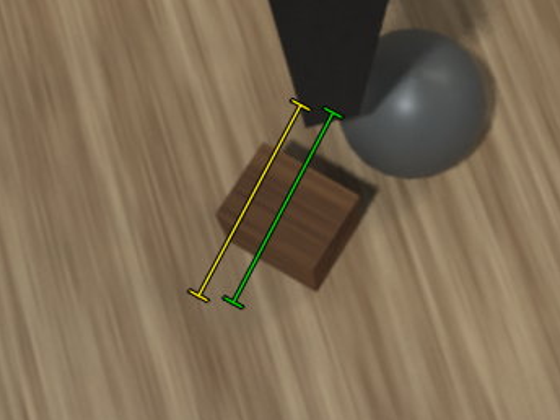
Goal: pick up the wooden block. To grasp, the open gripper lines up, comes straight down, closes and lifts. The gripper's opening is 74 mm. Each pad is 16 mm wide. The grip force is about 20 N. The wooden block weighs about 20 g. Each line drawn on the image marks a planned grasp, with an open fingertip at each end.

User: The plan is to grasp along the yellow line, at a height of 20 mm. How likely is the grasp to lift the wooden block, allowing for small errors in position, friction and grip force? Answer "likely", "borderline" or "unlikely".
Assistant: likely
